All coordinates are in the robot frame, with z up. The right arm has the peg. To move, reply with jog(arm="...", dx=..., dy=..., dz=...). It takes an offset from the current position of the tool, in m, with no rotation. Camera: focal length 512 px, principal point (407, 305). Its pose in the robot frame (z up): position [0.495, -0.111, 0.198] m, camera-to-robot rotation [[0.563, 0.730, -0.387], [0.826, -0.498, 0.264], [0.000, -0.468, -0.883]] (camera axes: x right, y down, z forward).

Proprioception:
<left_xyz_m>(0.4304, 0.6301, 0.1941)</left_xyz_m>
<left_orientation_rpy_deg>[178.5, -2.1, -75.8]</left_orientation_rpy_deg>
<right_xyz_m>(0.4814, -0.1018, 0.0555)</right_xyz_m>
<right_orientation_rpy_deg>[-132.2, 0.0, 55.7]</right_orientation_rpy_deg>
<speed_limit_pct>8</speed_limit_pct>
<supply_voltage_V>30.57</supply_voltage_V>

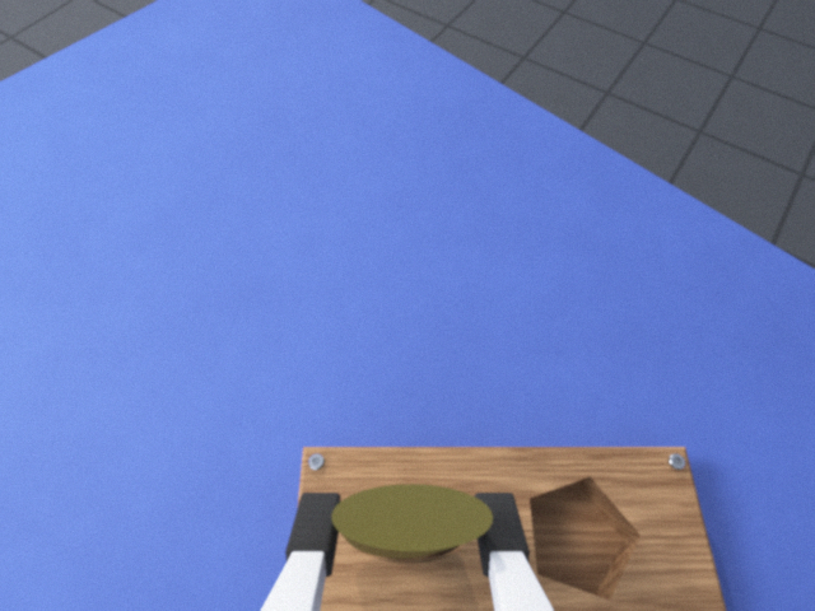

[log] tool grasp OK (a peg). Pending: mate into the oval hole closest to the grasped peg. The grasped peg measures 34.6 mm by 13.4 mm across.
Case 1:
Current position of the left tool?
(0.4304, 0.6301, 0.1941)
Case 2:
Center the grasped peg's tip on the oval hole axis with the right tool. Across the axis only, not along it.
jog(arm="right", dx=0.0015, dy=0.0024, dz=0.0000)
